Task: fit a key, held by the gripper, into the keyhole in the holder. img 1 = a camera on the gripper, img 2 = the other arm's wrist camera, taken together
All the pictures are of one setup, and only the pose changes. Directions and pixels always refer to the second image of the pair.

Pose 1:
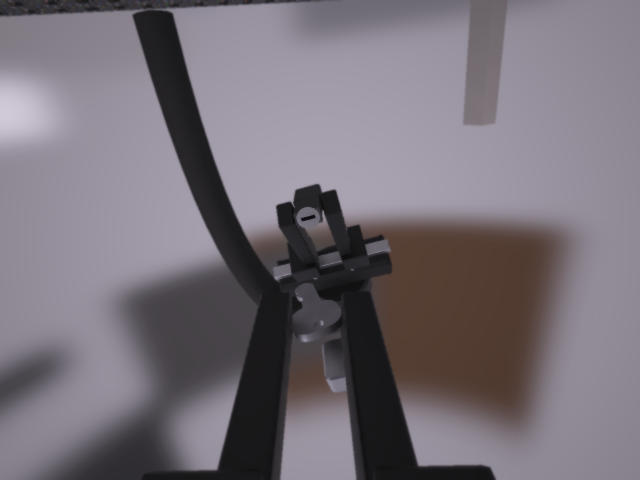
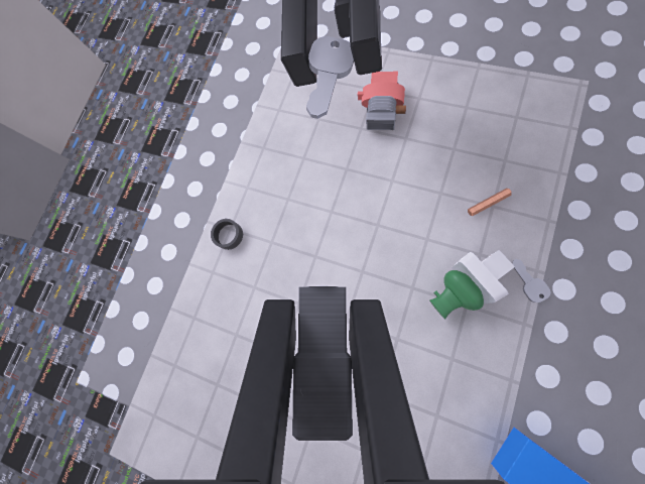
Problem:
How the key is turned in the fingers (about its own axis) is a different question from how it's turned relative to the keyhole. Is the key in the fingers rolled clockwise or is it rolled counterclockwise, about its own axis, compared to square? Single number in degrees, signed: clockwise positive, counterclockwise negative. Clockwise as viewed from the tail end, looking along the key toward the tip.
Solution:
-17
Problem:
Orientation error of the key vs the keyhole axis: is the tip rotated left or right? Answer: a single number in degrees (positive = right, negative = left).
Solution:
-14
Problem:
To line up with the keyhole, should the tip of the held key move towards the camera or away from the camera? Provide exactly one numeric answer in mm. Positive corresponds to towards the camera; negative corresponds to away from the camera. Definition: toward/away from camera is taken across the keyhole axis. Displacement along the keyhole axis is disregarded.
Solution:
-6.2
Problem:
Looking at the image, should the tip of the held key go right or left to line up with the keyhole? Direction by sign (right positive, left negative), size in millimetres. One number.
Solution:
+3.3
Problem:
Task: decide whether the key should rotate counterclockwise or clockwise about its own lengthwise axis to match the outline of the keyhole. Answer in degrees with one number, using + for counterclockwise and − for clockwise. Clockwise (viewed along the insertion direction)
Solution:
-1
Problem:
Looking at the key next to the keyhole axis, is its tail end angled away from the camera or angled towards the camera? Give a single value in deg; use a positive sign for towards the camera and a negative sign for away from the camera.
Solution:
-6

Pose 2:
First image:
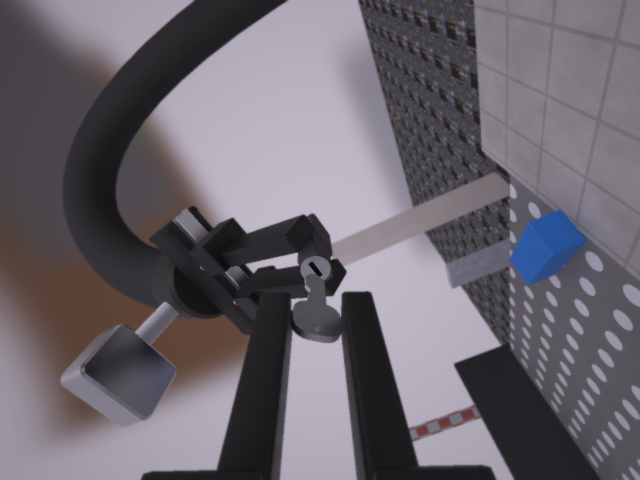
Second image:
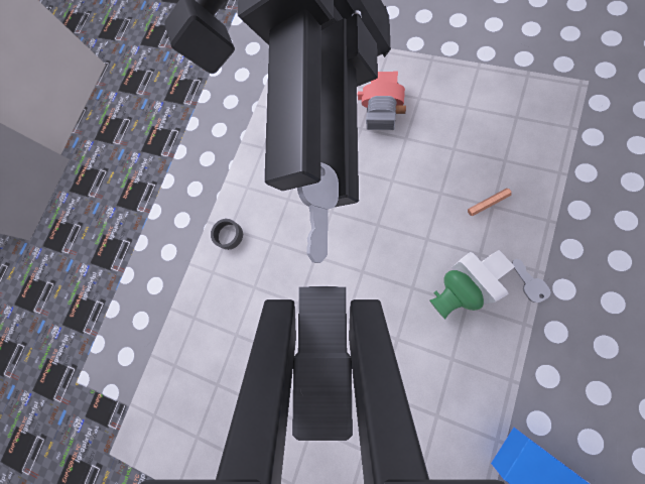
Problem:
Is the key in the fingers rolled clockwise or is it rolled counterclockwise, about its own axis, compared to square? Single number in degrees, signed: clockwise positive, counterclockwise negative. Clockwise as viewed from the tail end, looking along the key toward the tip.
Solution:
+16
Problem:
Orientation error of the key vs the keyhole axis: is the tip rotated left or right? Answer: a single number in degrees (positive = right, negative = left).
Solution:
-1
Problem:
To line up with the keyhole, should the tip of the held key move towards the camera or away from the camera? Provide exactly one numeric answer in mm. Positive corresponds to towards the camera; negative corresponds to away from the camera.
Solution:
+0.2
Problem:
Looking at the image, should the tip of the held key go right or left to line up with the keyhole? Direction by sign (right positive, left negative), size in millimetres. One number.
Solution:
+2.3
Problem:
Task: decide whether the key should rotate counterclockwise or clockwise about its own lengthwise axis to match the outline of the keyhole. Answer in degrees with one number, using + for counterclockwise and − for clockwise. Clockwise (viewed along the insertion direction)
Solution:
-40
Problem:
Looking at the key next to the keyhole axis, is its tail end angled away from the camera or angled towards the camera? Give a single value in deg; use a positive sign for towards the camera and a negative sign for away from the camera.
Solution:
0

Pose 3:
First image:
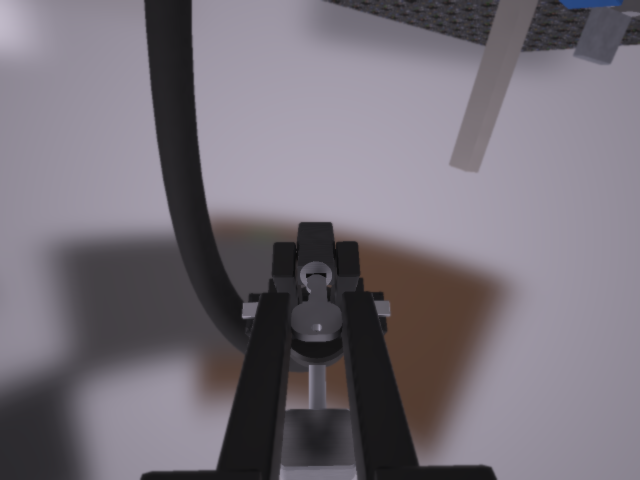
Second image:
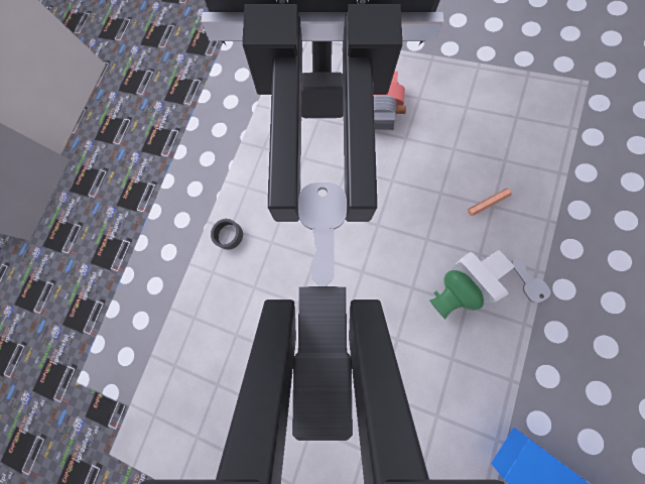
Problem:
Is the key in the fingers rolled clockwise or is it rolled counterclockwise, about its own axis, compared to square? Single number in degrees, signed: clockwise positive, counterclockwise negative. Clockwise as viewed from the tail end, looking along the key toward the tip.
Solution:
0
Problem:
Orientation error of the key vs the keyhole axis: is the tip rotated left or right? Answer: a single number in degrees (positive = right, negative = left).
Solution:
0
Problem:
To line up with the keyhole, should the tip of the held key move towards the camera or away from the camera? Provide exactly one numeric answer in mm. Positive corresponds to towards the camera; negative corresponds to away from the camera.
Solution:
0.0
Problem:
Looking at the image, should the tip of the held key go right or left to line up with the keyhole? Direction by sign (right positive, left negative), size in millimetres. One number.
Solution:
0.0
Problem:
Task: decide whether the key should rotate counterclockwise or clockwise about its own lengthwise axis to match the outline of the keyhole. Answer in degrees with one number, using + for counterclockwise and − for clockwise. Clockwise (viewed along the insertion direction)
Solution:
0
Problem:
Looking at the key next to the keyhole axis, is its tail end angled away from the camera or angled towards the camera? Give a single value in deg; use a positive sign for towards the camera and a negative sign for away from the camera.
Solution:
0

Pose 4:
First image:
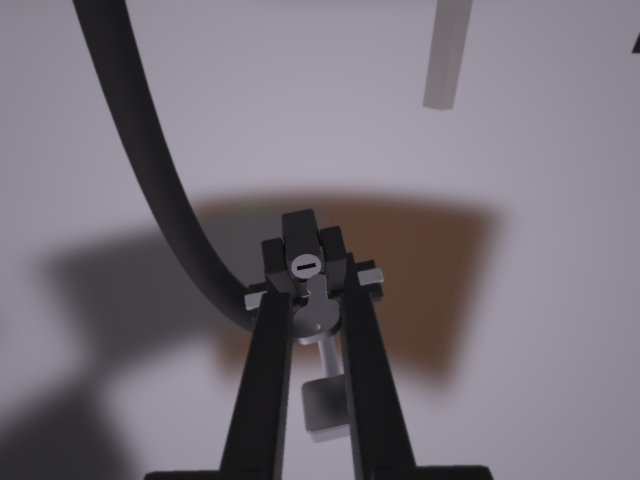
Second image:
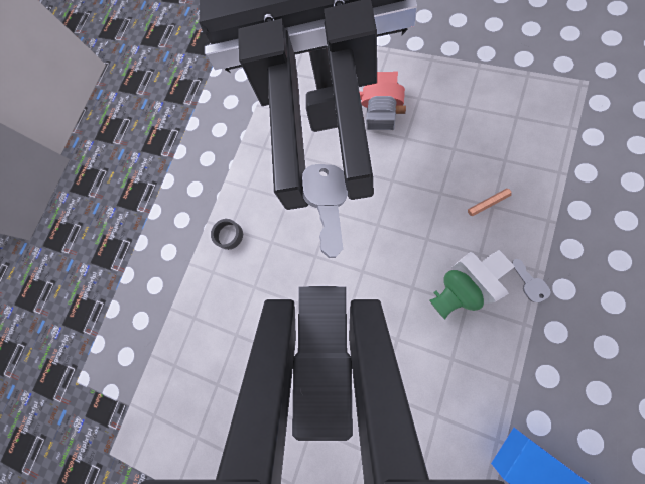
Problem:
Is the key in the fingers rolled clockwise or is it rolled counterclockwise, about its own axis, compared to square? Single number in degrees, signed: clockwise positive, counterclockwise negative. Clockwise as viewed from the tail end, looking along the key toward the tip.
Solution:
-21
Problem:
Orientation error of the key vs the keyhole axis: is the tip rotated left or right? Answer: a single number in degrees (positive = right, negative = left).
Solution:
+6
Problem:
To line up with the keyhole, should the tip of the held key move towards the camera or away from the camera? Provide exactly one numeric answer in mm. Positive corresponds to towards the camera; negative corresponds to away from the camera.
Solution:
+2.1
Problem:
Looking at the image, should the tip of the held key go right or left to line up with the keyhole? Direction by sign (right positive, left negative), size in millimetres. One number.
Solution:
-3.8
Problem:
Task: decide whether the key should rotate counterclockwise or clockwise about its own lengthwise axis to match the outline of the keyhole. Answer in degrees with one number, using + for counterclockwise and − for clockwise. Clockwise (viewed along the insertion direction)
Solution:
-11
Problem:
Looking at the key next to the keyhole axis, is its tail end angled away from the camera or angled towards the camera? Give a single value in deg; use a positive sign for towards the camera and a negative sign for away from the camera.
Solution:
-7

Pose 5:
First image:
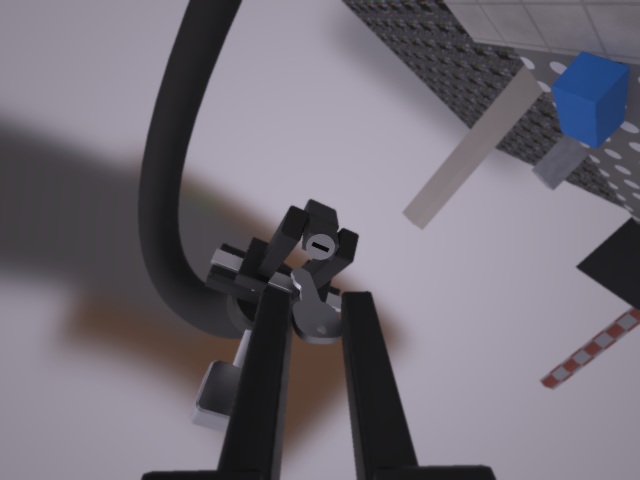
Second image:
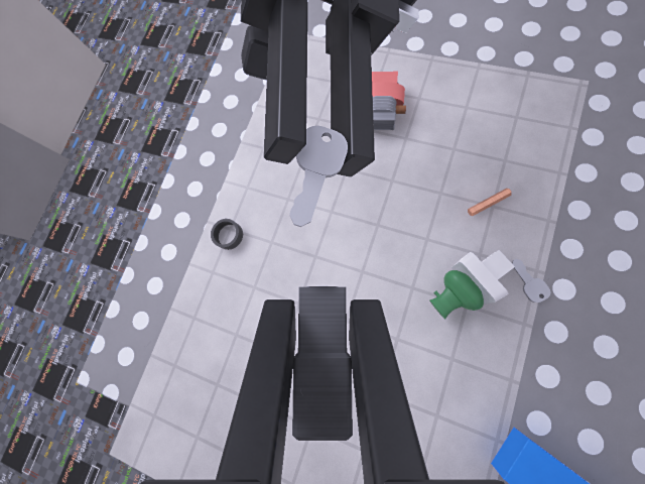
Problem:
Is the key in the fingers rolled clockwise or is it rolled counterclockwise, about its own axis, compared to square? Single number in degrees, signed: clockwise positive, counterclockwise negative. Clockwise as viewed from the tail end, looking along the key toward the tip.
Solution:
+20
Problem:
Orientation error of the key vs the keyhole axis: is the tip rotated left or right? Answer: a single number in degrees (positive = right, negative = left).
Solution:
-17
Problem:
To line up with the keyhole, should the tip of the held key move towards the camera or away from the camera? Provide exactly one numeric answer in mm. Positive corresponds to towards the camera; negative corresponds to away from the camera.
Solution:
-3.7
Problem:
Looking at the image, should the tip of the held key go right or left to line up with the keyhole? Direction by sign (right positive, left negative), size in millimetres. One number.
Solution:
+9.7
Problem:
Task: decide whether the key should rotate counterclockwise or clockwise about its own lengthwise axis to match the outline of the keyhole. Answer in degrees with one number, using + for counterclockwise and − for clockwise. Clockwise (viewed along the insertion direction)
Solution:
-7
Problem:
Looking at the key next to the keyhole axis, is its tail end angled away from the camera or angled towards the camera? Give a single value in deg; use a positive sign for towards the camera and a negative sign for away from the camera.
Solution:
+3
